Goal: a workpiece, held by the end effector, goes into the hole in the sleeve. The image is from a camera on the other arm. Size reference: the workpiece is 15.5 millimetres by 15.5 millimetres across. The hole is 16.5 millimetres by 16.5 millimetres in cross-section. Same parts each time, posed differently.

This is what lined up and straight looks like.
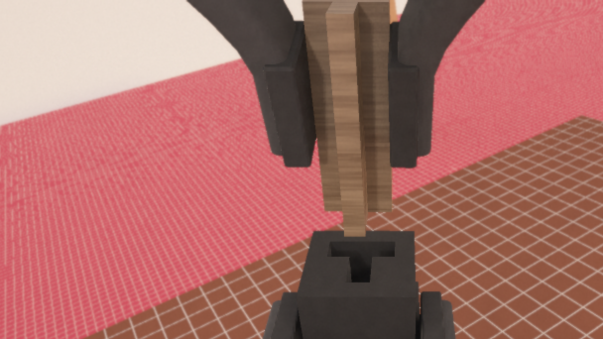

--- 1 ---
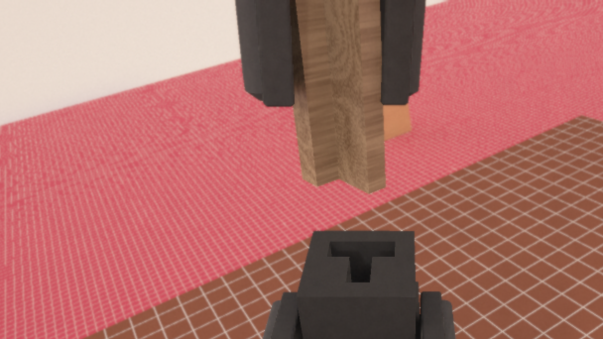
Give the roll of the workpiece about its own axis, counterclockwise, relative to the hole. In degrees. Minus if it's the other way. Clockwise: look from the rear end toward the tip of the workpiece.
43
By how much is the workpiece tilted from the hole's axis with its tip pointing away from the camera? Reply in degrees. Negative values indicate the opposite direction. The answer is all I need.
-4
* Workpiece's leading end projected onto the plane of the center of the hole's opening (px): [359, 265]
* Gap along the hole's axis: 23 mm

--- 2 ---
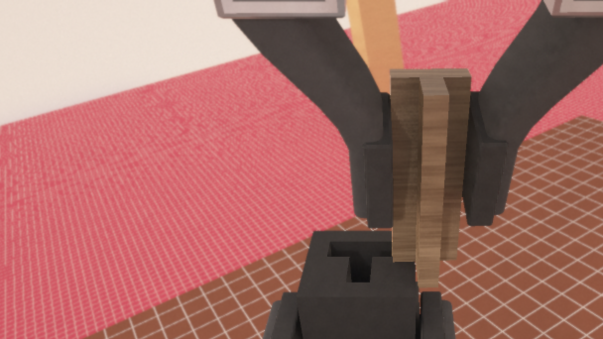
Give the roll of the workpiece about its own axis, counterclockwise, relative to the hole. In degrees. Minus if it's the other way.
3
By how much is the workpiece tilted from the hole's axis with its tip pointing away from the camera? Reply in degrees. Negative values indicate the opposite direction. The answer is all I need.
0
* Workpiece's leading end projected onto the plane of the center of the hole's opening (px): [425, 267]
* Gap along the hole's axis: 0 mm
